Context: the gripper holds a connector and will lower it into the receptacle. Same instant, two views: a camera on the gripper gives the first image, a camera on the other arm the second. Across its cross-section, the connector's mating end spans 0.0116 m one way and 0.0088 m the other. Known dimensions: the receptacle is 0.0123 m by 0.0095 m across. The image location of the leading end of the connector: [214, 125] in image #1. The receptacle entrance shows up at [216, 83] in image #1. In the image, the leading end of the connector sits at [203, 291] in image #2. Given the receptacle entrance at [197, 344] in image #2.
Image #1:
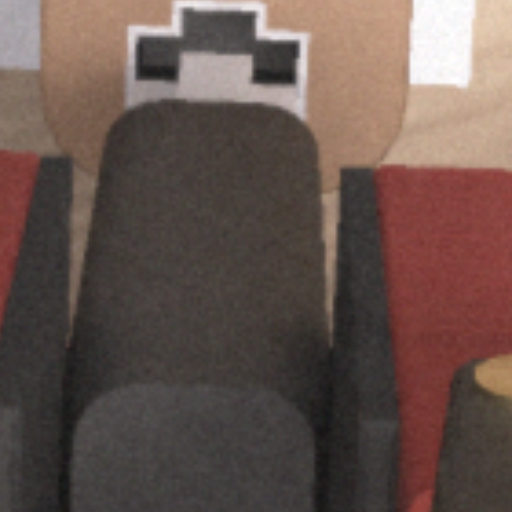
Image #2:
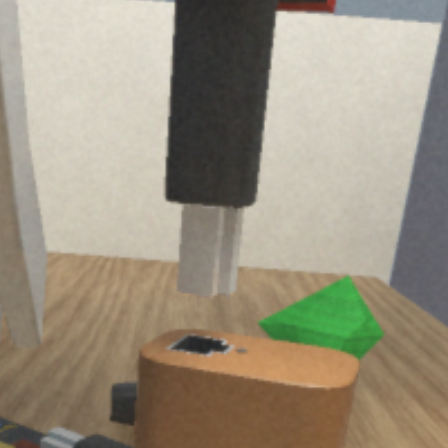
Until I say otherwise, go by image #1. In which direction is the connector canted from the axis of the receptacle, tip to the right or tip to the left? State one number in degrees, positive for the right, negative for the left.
0

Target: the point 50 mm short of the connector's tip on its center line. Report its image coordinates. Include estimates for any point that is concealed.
[195, 438]

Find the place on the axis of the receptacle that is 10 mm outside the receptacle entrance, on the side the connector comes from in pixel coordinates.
[213, 126]

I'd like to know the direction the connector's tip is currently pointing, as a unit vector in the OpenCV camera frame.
[-0.02, -0.23, 0.97]

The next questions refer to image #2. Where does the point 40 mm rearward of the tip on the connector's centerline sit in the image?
[224, 34]

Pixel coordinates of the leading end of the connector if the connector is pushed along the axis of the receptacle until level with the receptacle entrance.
[198, 344]

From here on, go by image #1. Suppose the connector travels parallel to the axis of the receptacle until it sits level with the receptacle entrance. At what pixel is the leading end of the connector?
[216, 82]
